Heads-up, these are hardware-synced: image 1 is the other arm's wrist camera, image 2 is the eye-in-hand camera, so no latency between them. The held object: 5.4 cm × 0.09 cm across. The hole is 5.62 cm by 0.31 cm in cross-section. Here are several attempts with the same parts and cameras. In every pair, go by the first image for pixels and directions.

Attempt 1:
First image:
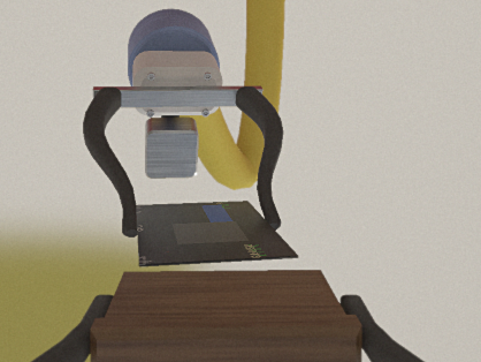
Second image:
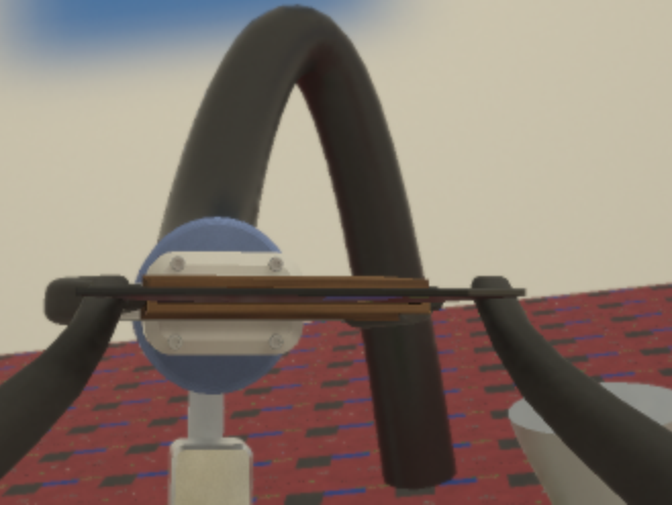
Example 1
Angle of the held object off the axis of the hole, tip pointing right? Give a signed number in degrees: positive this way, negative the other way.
8

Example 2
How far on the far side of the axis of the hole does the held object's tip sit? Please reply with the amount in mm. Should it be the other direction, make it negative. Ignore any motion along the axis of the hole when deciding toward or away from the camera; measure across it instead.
-1.0

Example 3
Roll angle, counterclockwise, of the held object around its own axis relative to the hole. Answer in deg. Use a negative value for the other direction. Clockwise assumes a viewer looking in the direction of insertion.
0
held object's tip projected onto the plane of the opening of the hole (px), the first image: (221, 278)
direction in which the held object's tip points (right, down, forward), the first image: [0.17, 0.00, -0.99]

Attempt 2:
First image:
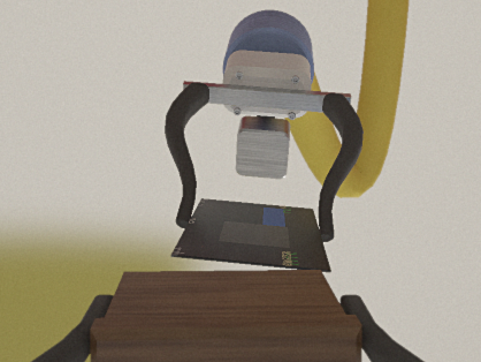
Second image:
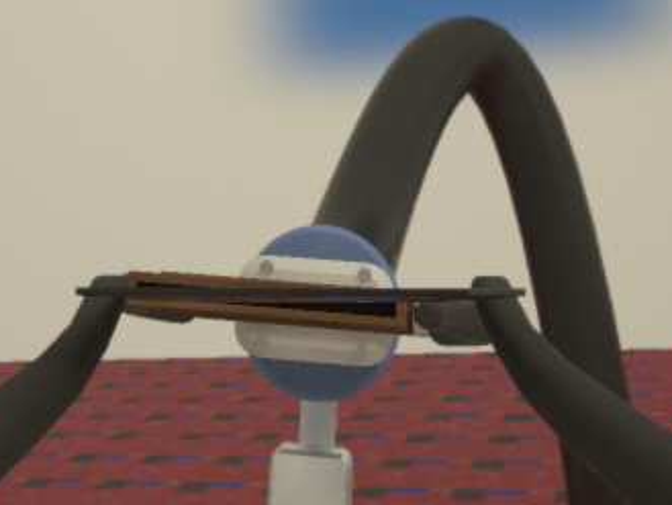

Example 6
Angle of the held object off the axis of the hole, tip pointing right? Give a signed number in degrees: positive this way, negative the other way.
-6

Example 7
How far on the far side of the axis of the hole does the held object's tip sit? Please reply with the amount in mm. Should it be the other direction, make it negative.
1.5

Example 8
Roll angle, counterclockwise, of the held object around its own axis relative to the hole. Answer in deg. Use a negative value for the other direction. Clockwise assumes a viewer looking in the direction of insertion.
4
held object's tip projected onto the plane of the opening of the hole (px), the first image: (254, 281)
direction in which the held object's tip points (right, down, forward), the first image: [-0.07, 0.00, -1.00]

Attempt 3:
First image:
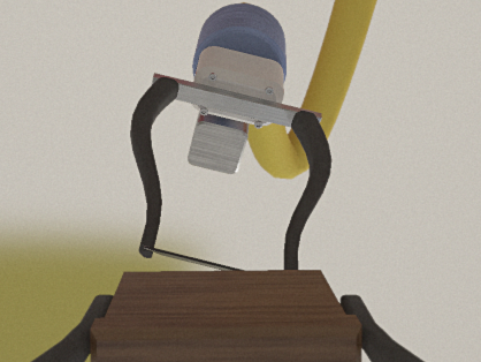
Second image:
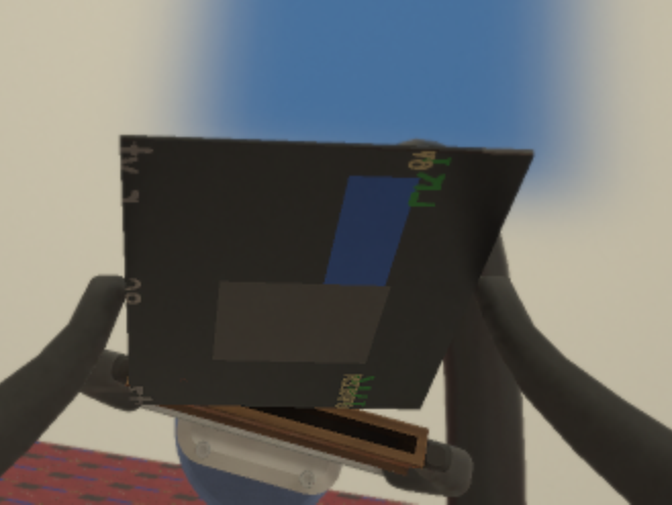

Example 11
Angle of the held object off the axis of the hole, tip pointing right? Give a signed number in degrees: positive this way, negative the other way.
1

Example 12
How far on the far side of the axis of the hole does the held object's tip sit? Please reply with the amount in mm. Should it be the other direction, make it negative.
-0.1

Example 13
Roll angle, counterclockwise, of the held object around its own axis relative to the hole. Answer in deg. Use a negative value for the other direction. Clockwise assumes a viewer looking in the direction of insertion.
14

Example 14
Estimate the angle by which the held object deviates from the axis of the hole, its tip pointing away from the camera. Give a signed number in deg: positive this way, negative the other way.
-19
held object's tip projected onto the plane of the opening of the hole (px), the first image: (222, 281)
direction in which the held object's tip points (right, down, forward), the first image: [0.03, -0.33, -0.94]

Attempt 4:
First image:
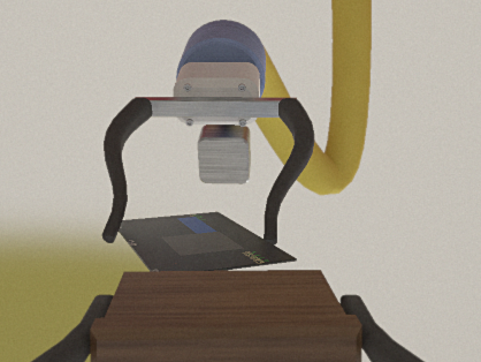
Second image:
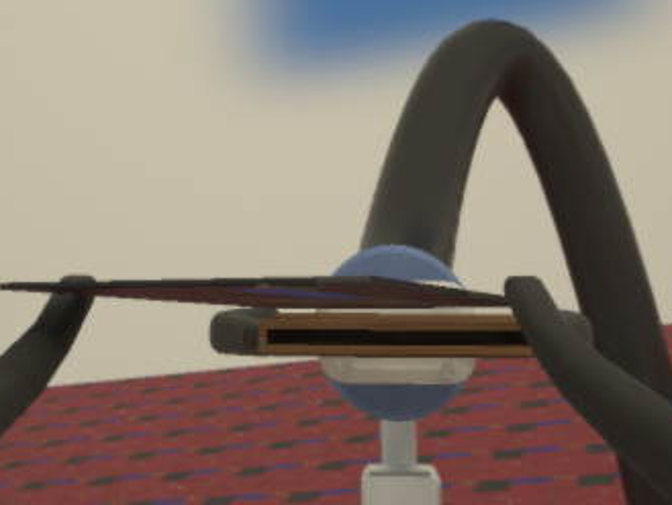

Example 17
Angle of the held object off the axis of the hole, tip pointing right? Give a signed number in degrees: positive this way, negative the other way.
19

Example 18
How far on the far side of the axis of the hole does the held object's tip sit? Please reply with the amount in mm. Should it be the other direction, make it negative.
6.3

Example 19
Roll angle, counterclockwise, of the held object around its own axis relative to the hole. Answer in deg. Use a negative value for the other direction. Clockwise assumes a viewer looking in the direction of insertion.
0
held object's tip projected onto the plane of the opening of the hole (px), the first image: (233, 301)
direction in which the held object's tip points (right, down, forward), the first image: [0.36, -0.02, -0.93]

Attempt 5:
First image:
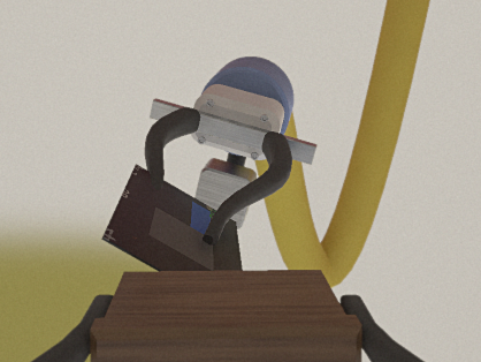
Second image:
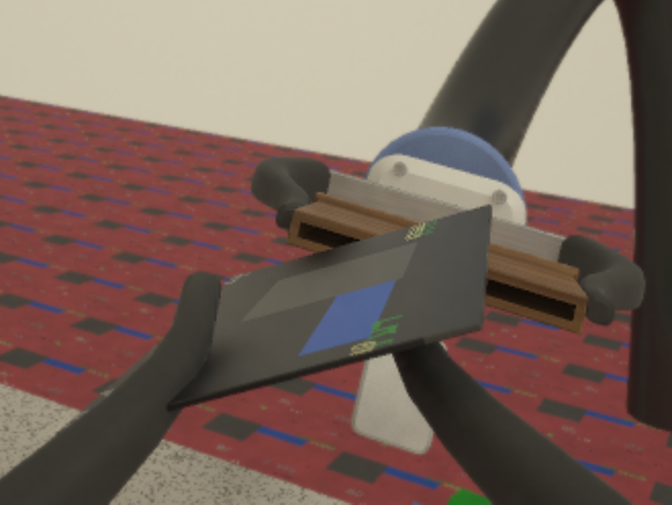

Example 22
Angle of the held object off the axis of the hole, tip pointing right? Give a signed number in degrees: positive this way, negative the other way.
0

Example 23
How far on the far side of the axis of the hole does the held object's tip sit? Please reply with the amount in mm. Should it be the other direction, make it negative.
2.4

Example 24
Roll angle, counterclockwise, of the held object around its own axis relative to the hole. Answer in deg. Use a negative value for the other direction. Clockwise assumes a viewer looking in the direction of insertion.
31

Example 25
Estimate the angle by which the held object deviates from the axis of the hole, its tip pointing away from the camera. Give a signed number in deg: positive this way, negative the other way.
6
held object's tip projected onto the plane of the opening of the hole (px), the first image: (174, 287)
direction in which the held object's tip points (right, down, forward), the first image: [0.03, 0.11, -0.99]

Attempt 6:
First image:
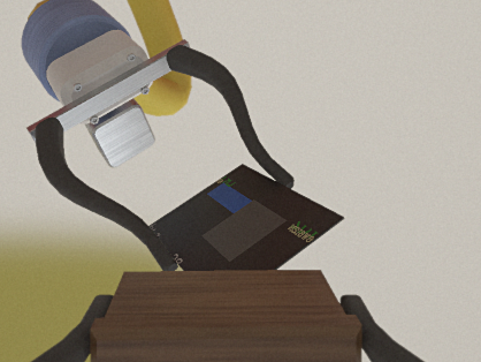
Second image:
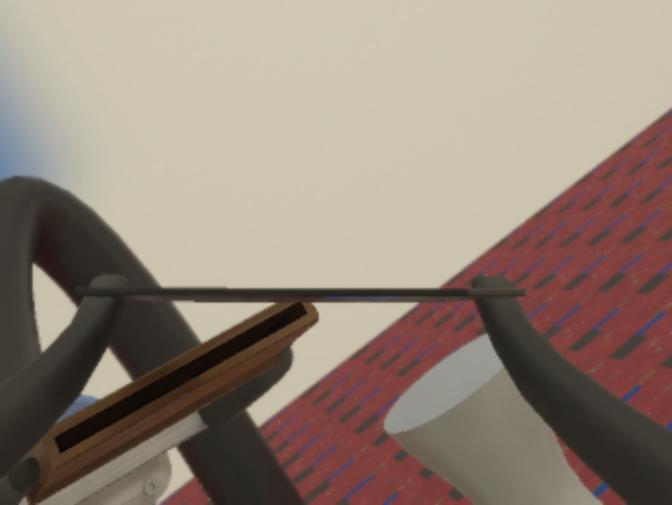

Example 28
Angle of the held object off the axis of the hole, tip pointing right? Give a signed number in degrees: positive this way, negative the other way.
20

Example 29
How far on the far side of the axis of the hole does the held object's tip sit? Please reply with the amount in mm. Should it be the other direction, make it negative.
4.9

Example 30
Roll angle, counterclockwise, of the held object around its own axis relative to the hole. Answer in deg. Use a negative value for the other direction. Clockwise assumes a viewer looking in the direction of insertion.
-28

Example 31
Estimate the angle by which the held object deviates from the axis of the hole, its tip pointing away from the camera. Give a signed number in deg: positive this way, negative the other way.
9
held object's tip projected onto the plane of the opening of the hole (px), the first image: (291, 281)
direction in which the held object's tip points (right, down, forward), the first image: [0.39, 0.07, -0.92]
